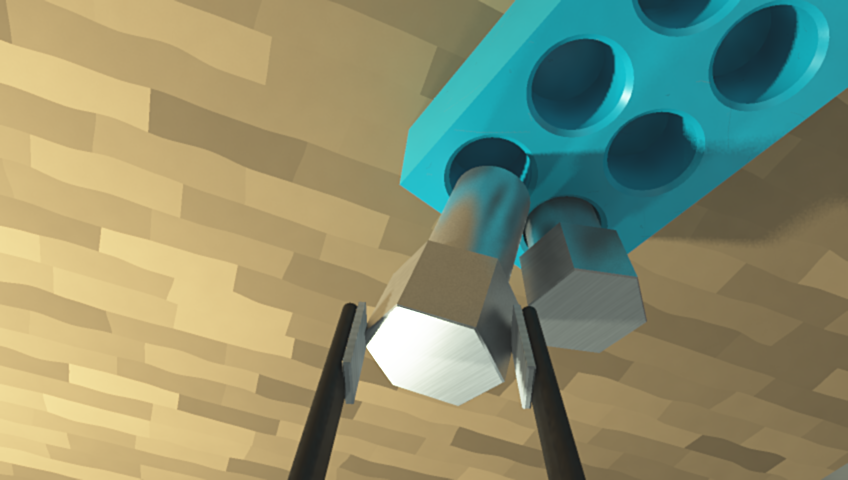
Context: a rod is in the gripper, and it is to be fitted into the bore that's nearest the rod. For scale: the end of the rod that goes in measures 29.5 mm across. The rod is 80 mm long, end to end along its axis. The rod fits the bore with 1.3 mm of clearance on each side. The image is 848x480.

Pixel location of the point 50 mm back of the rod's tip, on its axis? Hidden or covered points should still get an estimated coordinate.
(458, 284)
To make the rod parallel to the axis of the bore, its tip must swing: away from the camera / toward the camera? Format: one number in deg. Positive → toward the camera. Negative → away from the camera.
-1.3
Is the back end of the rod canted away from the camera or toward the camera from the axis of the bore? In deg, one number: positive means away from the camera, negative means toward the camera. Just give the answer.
1.3
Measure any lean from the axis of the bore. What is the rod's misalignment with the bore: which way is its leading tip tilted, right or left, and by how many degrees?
Right, 16.1 degrees
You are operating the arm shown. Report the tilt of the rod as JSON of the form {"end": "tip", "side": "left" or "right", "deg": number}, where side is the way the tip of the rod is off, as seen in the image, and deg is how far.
{"end": "tip", "side": "right", "deg": 16.1}
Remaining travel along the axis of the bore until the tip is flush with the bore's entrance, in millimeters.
5 mm
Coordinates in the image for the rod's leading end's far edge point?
(496, 223)
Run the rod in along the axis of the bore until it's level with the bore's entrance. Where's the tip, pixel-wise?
(491, 190)
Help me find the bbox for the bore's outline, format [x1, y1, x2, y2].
[449, 139, 532, 212]
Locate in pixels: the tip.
(492, 196)
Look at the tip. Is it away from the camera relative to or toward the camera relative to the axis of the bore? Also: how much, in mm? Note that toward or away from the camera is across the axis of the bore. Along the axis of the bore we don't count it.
away, 6 mm
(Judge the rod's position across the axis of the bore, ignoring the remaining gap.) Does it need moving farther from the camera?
No.
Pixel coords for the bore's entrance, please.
(490, 178)
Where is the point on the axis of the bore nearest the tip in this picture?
(491, 184)
